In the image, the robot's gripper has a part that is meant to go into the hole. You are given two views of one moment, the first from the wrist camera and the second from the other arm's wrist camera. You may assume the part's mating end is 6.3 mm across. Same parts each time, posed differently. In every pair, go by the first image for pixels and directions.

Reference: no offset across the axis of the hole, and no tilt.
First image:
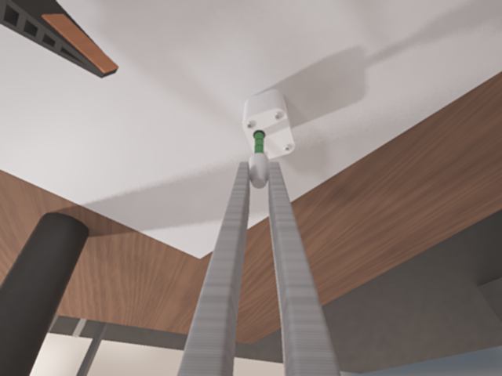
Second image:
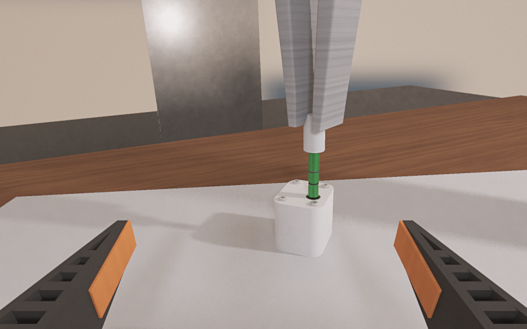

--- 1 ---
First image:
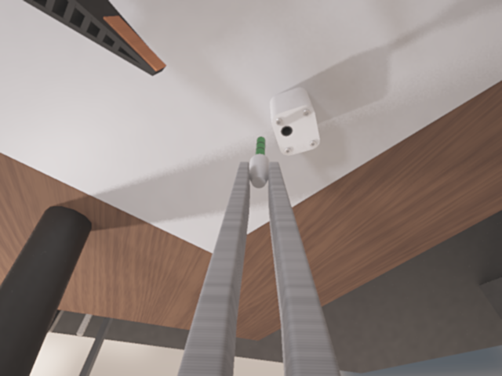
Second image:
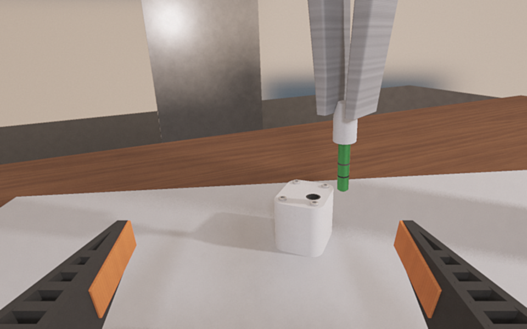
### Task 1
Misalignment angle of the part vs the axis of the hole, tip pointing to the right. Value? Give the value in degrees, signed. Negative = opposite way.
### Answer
1

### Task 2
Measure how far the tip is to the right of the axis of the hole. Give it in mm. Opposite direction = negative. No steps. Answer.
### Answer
-19

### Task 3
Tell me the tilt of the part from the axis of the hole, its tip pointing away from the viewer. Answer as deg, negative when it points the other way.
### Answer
5
